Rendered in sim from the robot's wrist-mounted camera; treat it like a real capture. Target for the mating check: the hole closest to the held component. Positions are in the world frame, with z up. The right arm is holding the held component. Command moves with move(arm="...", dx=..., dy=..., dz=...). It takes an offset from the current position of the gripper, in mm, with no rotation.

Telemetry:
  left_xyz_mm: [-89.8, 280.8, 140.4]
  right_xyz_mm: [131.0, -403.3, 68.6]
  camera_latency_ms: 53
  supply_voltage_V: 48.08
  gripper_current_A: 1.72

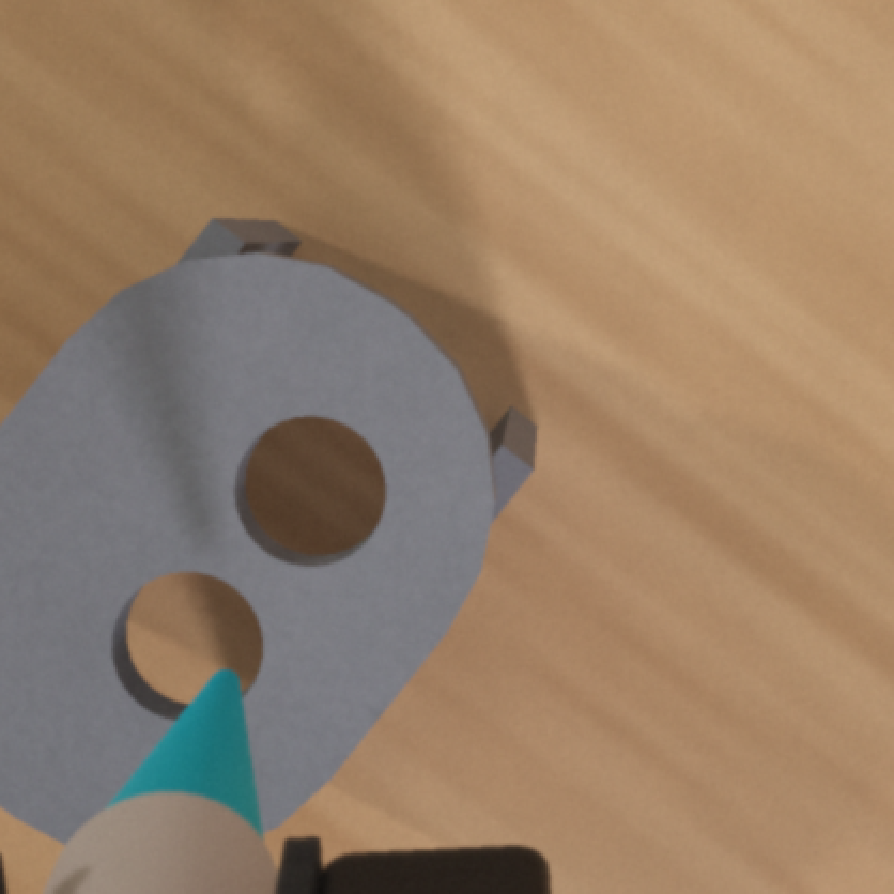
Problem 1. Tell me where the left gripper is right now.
[-89.8, 280.8, 140.4]
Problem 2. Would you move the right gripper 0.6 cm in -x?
move(arm="right", dx=-6.0, dy=0.0, dz=0.0)
